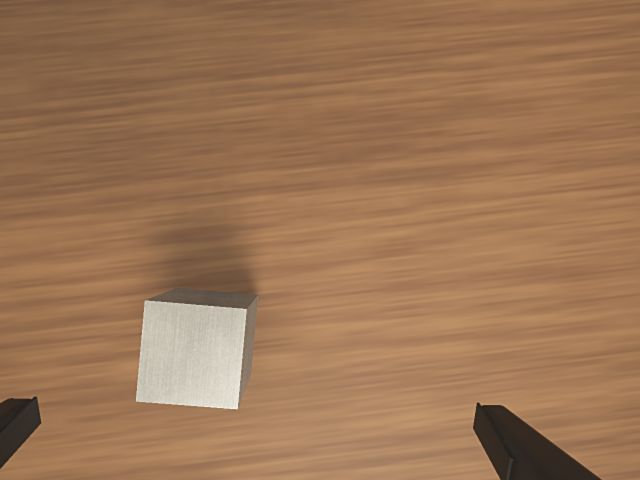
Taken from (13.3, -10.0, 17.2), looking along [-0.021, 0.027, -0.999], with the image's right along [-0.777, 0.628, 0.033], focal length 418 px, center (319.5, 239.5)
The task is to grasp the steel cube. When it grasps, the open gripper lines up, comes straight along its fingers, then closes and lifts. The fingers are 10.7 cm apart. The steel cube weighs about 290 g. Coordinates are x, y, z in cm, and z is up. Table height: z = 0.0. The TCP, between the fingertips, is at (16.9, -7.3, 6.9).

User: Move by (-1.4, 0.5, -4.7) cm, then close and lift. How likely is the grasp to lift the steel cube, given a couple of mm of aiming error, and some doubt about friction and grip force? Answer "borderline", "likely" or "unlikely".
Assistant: unlikely

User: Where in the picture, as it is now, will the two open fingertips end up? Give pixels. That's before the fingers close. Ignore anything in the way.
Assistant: (162, 340) and (459, 345)

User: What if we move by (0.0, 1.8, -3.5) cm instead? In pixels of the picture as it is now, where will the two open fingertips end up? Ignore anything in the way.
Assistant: (142, 406) and (465, 411)

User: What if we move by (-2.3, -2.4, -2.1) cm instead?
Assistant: (94, 267) and (454, 275)
